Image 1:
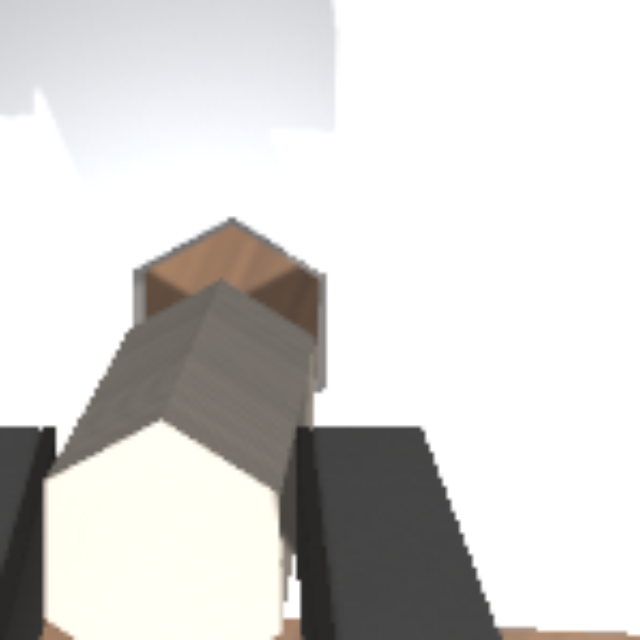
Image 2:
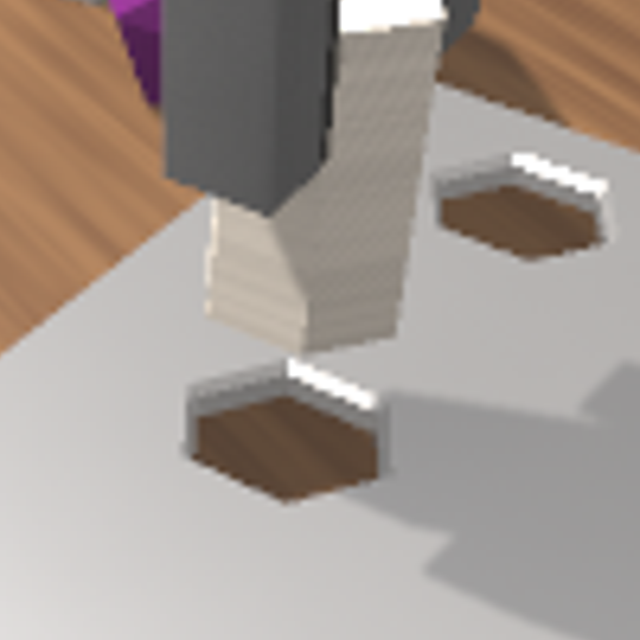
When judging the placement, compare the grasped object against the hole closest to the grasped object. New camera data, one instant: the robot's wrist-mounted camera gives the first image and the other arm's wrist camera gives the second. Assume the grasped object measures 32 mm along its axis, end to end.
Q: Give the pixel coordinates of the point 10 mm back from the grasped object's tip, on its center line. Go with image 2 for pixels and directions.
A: [312, 204]

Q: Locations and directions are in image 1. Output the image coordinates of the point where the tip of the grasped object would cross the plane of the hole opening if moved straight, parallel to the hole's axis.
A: [231, 329]

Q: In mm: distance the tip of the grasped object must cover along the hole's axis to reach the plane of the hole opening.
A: 15 mm

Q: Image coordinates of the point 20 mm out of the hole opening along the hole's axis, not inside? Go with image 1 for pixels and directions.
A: [216, 409]

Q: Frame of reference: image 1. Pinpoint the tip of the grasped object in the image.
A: [221, 387]

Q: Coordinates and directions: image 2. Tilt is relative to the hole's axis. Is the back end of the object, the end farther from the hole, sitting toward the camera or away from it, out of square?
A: Away from it

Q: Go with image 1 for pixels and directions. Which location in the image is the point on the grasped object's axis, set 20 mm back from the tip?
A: [186, 485]

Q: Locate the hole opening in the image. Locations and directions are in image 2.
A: [287, 428]

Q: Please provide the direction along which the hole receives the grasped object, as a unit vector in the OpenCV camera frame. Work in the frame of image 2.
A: [-0.01, 0.87, 0.49]

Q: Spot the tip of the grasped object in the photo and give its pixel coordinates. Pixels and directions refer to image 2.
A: [299, 299]

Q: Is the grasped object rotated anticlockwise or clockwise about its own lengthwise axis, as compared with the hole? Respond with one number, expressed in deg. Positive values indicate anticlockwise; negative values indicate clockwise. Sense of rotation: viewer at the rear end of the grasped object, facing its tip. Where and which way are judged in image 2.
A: 1

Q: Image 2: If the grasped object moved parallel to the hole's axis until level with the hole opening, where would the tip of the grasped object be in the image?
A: [286, 429]

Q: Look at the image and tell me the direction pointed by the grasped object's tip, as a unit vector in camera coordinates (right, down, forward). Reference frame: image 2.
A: [-0.05, 0.90, 0.44]

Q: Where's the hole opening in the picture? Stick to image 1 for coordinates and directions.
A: [230, 329]

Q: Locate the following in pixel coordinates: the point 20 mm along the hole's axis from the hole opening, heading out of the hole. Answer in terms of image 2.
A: [305, 253]

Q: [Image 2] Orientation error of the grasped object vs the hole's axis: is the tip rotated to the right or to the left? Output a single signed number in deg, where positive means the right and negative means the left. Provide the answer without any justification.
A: -2
